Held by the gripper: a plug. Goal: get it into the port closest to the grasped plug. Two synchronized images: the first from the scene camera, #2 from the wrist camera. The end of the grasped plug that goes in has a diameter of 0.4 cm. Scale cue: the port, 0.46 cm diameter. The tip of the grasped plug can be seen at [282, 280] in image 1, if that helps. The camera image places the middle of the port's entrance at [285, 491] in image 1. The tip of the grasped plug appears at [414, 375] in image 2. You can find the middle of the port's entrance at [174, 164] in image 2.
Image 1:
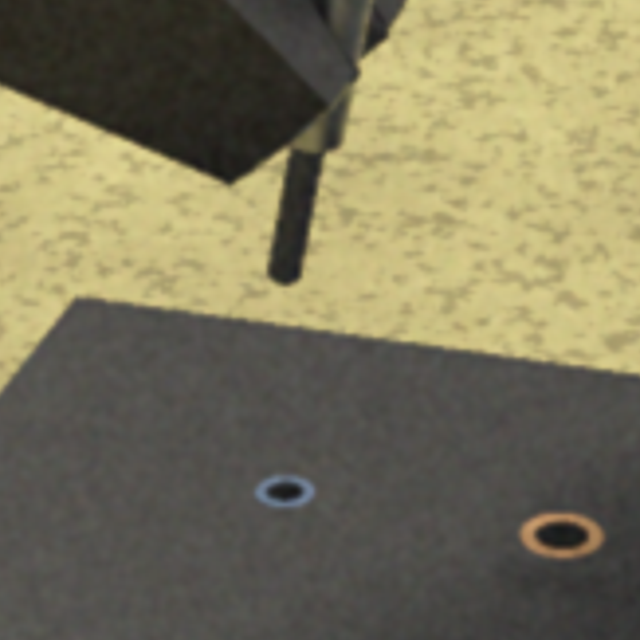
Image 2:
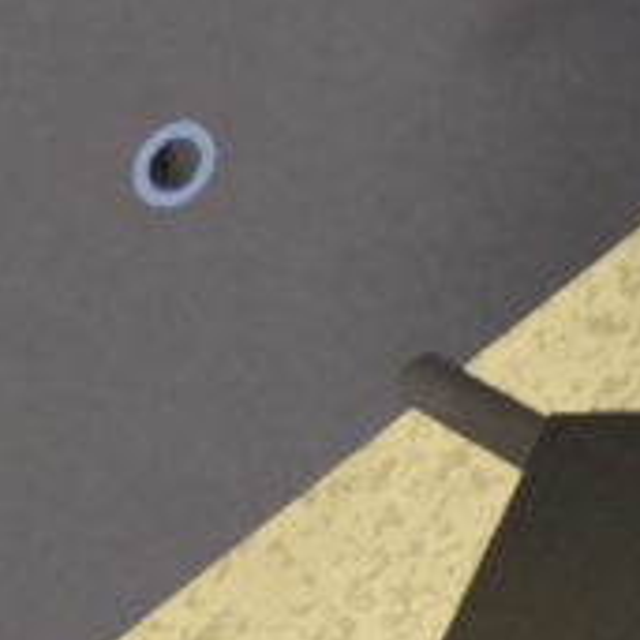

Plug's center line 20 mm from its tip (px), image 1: [313, 119]
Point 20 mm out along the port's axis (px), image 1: [282, 341]
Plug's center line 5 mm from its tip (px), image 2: [471, 407]
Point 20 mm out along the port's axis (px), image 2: [342, 313]
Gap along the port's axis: 27.8 mm
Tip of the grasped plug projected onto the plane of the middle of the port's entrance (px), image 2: [175, 163]
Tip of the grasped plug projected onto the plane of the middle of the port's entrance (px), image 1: [286, 491]
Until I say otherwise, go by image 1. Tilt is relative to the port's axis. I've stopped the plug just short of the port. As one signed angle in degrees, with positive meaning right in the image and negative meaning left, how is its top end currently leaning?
10°
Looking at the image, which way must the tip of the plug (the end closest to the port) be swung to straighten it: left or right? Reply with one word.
right
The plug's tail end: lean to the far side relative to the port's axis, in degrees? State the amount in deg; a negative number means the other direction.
-1
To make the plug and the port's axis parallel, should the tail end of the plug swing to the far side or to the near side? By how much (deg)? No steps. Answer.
1° to the far side
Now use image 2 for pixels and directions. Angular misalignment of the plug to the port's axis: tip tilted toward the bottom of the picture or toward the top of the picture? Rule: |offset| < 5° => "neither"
Down
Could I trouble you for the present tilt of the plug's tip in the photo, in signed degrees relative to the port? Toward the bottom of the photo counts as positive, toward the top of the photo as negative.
+10°
